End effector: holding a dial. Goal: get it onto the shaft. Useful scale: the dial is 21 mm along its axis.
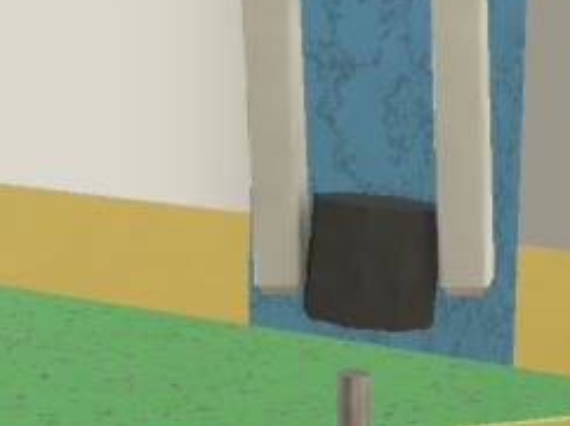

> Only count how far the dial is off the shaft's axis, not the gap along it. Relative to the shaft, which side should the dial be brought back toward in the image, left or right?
Left
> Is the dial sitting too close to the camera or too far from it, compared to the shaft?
Too far
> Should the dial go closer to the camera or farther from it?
Closer
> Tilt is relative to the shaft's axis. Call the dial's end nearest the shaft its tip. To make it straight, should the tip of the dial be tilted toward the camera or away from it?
The tip should be tilted 2° away from the camera.
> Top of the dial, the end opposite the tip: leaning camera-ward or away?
Away
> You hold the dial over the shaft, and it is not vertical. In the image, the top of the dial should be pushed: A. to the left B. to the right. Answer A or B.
A
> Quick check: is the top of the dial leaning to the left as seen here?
No.
